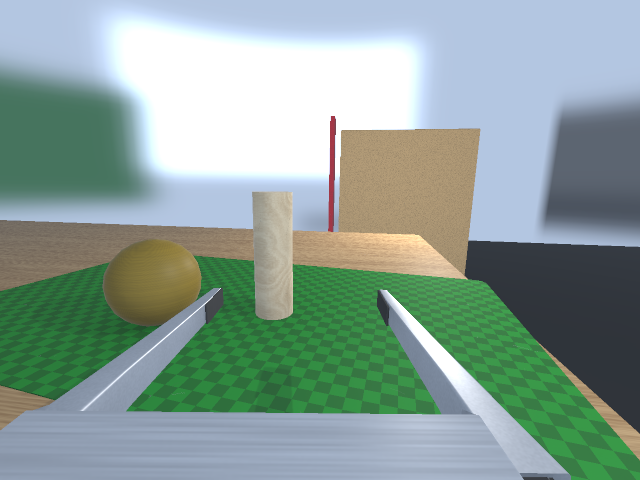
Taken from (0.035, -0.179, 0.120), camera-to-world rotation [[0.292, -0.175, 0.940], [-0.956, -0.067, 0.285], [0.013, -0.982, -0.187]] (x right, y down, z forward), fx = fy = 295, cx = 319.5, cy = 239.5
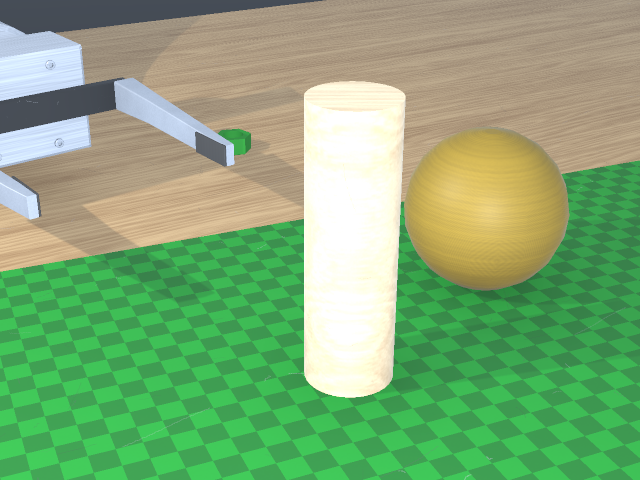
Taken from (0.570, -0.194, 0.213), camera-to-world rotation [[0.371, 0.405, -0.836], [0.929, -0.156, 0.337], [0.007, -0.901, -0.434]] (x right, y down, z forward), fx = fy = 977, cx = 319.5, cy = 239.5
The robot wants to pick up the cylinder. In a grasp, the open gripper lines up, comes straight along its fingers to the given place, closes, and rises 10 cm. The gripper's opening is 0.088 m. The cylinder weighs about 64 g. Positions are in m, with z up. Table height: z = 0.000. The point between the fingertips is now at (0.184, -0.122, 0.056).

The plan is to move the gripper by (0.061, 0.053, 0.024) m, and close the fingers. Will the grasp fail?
Yes.
